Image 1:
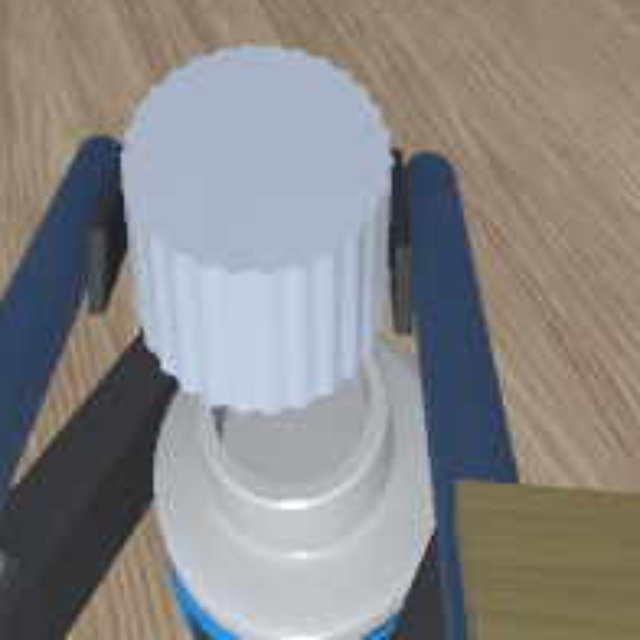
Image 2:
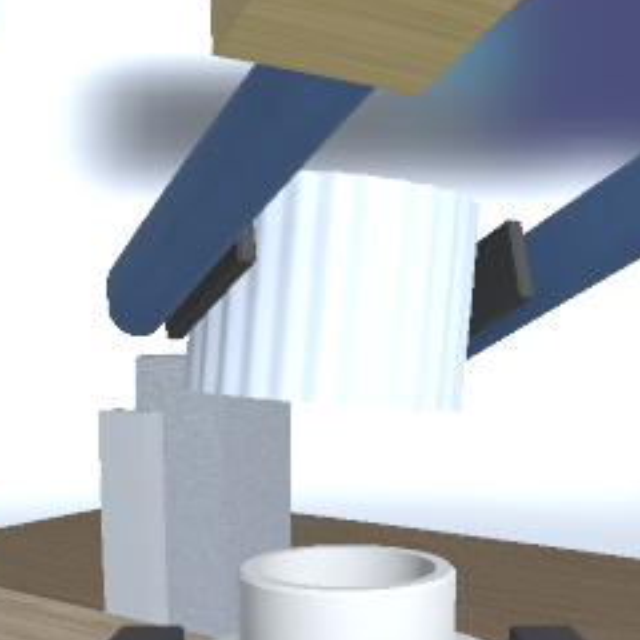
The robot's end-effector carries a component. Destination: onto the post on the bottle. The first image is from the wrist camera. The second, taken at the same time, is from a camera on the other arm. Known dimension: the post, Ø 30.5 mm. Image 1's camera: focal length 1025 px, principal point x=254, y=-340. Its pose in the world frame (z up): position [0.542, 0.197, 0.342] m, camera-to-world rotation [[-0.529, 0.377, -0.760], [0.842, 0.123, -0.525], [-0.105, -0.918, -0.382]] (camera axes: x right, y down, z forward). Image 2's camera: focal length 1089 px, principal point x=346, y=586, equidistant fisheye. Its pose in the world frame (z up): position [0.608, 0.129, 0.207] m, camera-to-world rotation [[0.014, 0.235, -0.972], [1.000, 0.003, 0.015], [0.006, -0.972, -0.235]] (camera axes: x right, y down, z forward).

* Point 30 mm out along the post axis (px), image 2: x=346, y=348

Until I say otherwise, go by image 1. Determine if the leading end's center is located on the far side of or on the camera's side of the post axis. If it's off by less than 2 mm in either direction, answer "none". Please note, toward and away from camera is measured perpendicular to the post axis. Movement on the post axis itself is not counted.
Far side

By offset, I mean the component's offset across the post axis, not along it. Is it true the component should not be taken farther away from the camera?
Yes
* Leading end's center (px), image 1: x=261, y=279

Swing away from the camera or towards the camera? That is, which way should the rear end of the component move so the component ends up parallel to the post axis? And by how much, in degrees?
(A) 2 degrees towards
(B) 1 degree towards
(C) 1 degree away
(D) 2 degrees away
D

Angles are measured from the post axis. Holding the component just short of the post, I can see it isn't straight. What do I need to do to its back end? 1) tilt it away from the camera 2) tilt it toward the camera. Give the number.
1
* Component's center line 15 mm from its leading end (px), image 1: x=258, y=210
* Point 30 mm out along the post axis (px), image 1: x=271, y=263
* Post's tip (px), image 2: x=346, y=565
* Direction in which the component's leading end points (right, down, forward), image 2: [-0.09, 0.97, 0.21]
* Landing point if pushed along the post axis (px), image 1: x=276, y=380

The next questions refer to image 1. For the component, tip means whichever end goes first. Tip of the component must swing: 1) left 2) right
2

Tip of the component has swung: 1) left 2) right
1
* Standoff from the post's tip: 23 mm
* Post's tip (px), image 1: x=291, y=395
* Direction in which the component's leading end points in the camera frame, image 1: [0.03, 0.91, 0.41]
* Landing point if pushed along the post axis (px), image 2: x=323, y=564

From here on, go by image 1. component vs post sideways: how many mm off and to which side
2 mm, left
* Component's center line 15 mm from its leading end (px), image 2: x=332, y=288
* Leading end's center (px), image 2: x=322, y=397
